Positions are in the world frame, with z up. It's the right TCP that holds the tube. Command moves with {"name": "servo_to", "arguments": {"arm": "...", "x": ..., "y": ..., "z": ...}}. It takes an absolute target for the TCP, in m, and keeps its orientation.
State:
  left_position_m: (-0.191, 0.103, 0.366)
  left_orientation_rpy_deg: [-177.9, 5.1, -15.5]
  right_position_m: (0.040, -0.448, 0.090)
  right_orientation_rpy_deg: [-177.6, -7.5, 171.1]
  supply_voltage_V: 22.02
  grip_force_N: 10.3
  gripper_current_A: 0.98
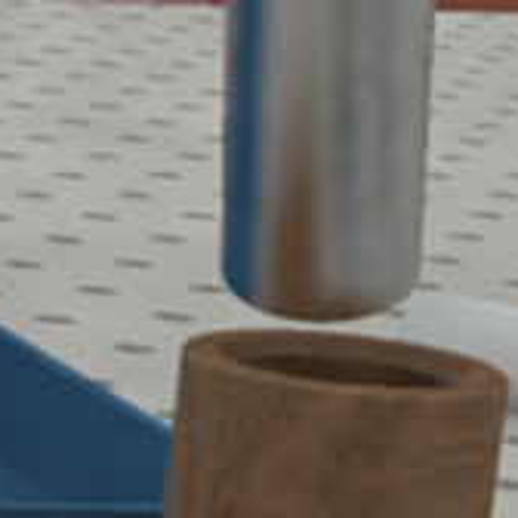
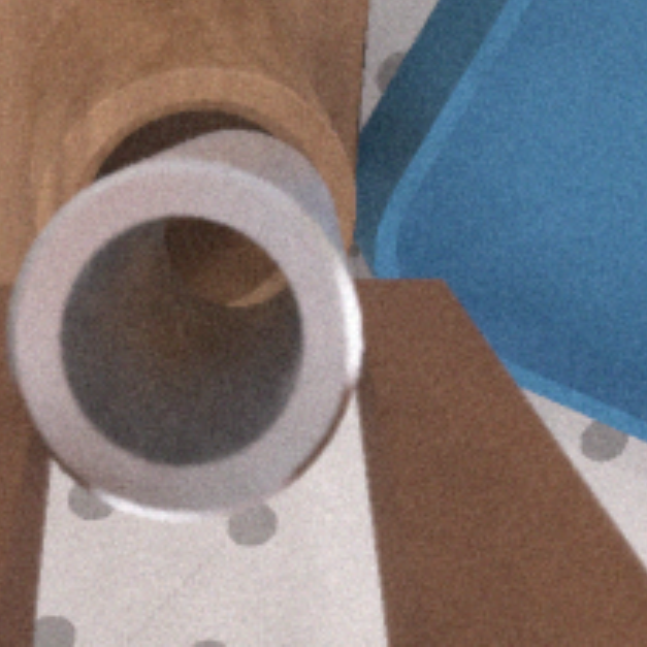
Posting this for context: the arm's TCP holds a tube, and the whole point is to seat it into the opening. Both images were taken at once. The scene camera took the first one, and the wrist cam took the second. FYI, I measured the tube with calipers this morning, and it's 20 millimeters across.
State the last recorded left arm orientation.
[-177.9, 5.1, -15.5]

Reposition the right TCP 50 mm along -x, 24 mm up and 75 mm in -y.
{"name": "servo_to", "arguments": {"arm": "right", "x": -0.010, "y": -0.523, "z": 0.114}}

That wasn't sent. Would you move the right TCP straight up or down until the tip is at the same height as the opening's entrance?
{"name": "servo_to", "arguments": {"arm": "right", "x": 0.040, "y": -0.448, "z": 0.081}}
